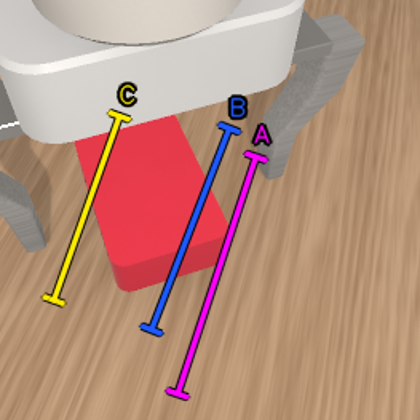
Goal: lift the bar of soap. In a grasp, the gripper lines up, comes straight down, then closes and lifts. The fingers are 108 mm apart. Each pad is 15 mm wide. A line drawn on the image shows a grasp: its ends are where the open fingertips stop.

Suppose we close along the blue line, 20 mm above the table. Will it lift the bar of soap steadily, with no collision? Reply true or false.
false
